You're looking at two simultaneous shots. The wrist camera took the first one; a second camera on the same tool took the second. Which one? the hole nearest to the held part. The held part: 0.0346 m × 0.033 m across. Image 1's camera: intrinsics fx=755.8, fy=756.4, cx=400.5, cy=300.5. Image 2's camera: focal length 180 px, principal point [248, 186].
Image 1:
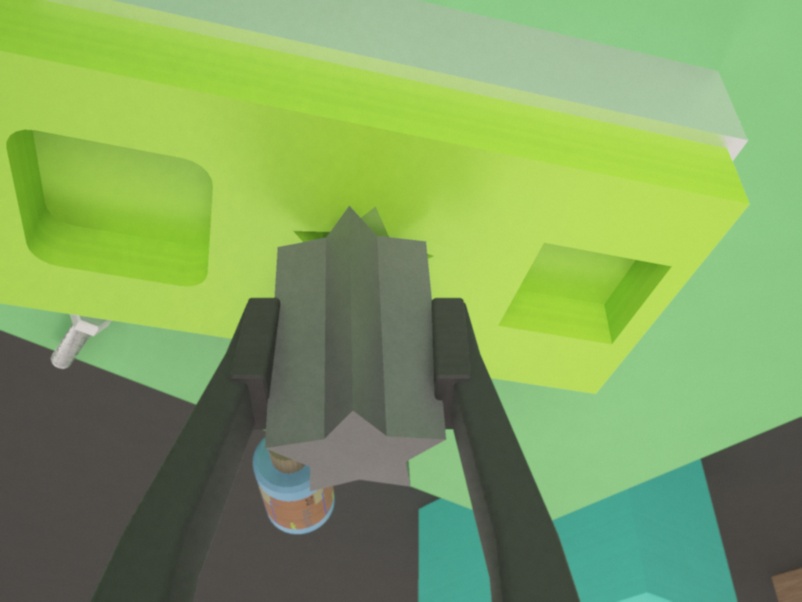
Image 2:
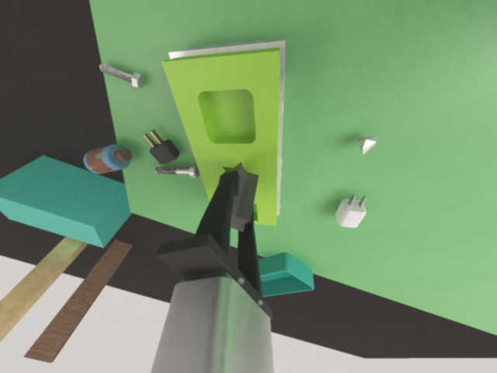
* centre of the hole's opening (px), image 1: [360, 259]
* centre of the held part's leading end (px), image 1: [353, 259]
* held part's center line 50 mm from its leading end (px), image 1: [357, 449]
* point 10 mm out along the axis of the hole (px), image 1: [358, 289]
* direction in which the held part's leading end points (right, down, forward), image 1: [-0.05, -0.79, 0.62]
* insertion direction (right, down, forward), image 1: [0.02, -0.77, 0.64]
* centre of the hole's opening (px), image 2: [237, 175]
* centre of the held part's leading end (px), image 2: [241, 177]
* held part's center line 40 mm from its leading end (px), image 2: [233, 209]
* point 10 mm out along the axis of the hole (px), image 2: [235, 181]
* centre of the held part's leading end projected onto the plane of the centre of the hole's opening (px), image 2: [242, 173]
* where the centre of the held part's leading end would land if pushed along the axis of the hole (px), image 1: [354, 241]
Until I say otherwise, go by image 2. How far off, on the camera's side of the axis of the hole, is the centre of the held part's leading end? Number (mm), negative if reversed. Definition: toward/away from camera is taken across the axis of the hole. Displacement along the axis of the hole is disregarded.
4.4
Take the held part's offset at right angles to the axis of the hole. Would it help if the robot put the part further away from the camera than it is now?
Yes
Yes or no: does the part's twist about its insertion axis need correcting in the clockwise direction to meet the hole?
Yes
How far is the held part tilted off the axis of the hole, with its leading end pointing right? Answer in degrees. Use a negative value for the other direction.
-1
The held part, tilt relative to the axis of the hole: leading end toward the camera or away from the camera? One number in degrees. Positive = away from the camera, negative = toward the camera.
-4
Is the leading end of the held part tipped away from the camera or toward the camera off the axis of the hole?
toward
